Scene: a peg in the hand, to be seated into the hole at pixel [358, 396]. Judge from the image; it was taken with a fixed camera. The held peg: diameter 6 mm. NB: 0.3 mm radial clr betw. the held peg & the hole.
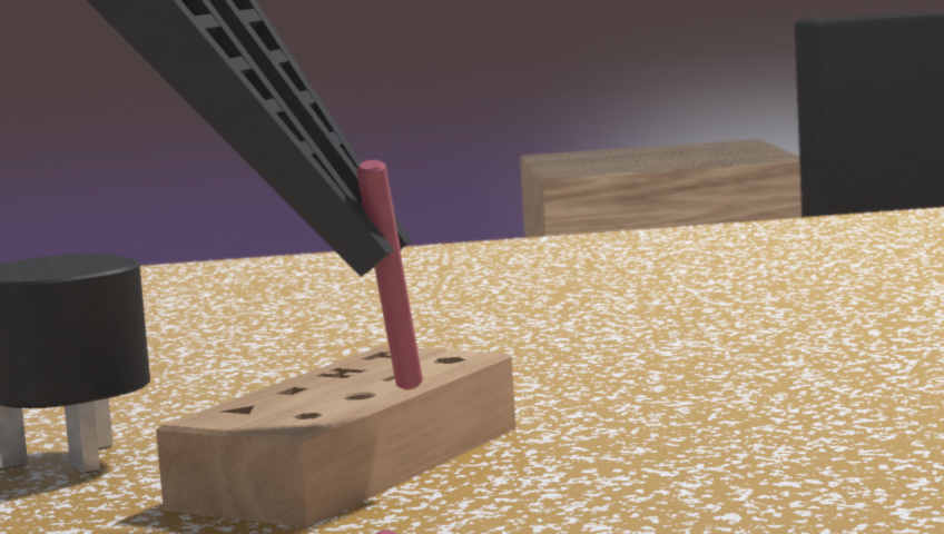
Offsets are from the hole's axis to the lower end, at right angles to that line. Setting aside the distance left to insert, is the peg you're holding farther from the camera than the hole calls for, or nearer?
Nearer
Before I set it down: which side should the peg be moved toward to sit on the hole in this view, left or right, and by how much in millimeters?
Left, 11.3 millimeters
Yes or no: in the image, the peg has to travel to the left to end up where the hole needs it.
Yes
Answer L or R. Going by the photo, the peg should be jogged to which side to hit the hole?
L
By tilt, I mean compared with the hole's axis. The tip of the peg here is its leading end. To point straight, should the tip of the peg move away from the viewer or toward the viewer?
toward
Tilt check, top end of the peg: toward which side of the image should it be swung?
Right
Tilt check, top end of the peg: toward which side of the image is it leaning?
Left
